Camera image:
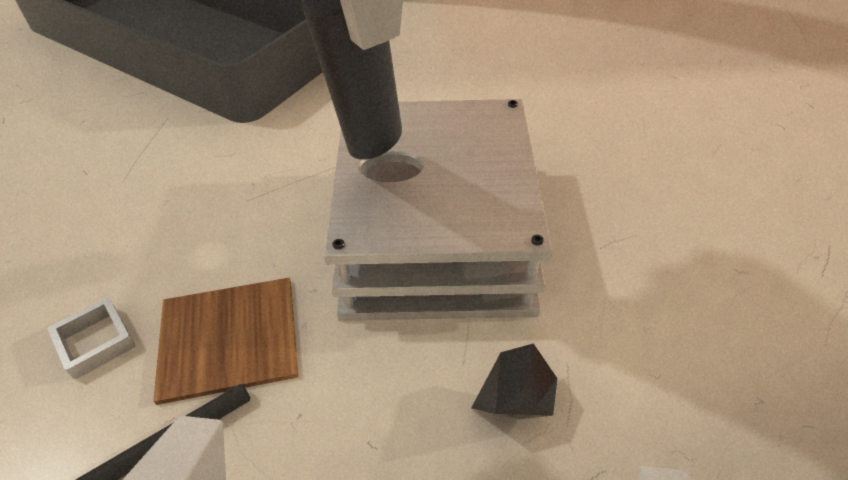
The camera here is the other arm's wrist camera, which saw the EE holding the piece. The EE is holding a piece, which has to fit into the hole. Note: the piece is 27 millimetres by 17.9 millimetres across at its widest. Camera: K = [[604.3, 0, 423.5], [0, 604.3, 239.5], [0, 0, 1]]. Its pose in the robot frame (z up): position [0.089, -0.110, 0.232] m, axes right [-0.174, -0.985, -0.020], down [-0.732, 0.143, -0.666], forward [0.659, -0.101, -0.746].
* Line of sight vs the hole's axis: 48.9°
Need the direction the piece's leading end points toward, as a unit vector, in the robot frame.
[0.33, -0.09, -0.94]
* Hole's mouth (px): (391, 166)
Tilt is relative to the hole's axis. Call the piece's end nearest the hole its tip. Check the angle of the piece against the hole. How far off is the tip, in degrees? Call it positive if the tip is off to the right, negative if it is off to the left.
+3.5°
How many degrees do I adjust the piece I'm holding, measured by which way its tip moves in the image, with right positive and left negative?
-3.5°
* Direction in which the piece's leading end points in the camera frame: [0.05, 0.37, 0.93]
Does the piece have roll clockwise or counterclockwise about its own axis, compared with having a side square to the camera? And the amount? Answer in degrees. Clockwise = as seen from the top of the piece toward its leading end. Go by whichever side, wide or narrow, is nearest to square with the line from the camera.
23.4° counterclockwise
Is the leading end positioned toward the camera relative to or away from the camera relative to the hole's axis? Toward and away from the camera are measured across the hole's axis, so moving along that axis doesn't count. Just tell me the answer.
Away
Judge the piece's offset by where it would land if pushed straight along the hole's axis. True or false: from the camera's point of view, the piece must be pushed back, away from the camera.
False
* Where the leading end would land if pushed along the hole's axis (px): (377, 164)
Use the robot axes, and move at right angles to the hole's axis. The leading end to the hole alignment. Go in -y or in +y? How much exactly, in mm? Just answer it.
6 mm -y
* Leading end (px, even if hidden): (375, 139)
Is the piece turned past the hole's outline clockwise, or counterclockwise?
counterclockwise
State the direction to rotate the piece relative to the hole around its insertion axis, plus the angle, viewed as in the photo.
clockwise, 35.0°
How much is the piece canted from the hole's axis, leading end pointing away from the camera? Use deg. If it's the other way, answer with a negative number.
19.7
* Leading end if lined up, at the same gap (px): (389, 141)
